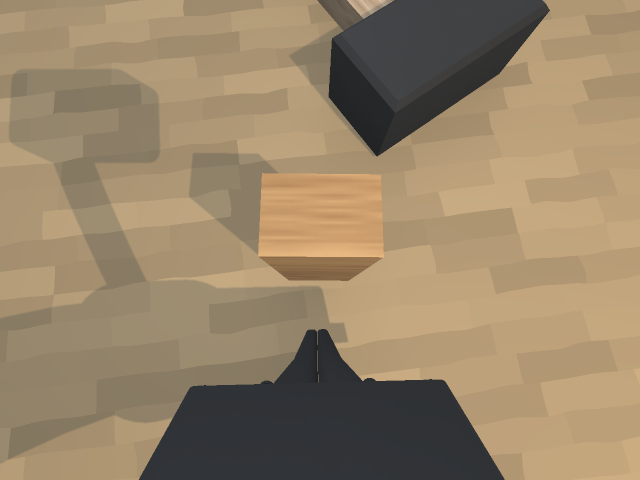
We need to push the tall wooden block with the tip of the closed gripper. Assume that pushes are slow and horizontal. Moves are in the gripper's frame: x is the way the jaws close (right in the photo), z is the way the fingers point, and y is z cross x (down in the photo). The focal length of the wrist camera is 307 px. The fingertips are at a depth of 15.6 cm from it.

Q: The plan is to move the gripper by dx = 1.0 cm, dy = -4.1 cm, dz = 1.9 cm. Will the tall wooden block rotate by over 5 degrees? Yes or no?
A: Yes
